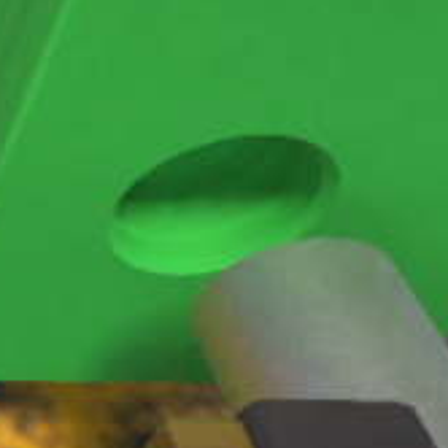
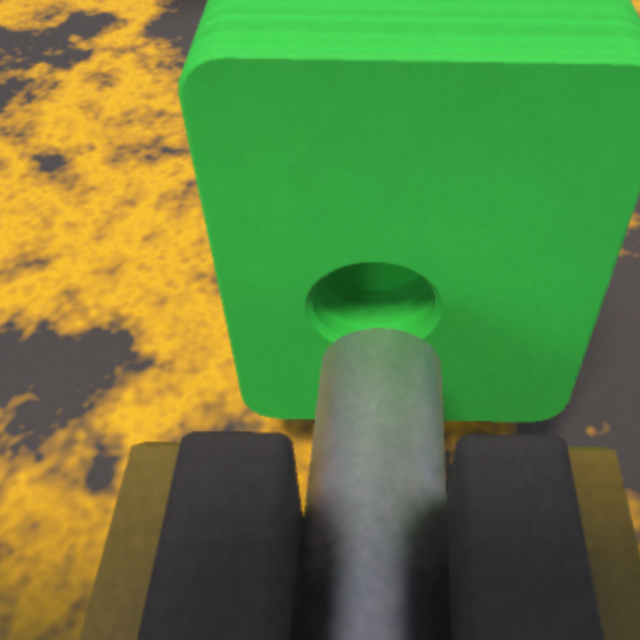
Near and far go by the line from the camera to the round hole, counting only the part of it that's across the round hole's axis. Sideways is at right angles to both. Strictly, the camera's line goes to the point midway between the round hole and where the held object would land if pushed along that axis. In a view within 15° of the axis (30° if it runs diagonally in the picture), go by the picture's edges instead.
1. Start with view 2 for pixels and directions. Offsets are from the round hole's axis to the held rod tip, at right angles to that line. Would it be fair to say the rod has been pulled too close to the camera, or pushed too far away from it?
pulled
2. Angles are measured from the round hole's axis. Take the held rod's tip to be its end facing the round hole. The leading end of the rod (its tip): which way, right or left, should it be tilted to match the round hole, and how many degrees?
Left, 2°
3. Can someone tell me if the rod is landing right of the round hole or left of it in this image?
It's landing right of it.
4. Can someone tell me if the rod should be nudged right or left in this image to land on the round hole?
It should be nudged left.
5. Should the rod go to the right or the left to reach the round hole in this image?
The left
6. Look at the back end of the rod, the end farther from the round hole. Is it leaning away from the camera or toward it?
Toward it
